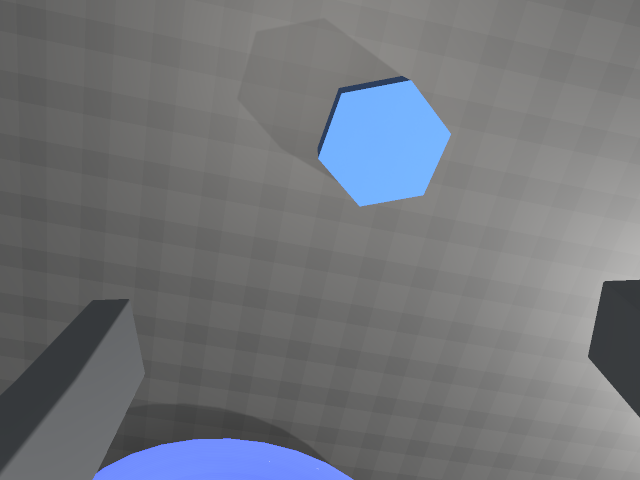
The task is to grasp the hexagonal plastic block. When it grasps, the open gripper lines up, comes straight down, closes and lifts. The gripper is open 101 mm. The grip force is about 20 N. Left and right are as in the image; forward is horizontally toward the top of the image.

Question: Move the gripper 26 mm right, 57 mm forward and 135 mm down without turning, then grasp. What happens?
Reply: The fingers miss it, and close on air.

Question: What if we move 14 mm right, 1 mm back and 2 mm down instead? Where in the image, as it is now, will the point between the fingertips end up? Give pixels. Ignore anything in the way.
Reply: [429, 328]

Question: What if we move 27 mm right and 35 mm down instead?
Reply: [448, 261]

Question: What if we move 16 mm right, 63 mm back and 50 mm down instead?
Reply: [391, 403]

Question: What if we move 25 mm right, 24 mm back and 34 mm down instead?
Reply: [434, 335]
